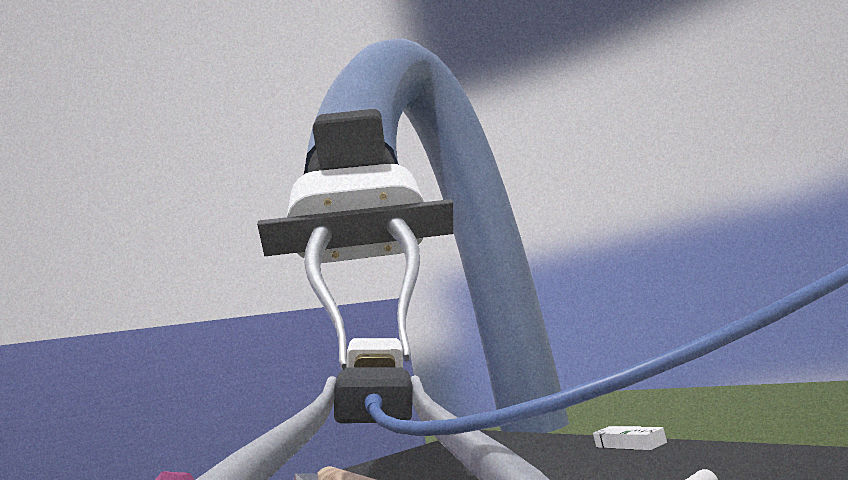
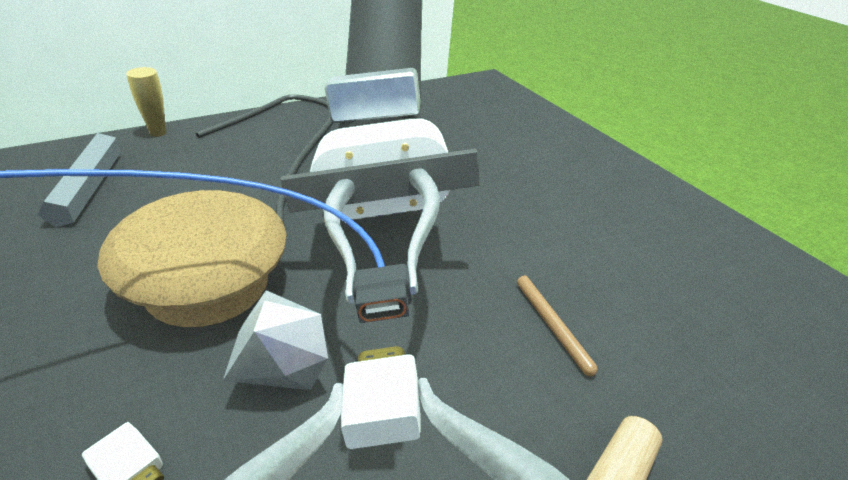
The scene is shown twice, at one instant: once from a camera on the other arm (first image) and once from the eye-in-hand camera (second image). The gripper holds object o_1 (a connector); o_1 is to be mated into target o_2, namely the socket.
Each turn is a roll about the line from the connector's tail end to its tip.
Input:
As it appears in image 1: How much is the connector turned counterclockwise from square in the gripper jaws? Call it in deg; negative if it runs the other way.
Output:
-8
